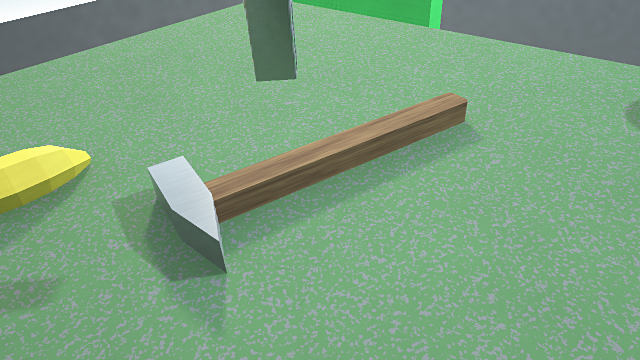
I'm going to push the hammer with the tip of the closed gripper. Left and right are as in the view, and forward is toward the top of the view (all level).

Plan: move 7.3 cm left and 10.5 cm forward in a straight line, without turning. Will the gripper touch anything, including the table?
No.
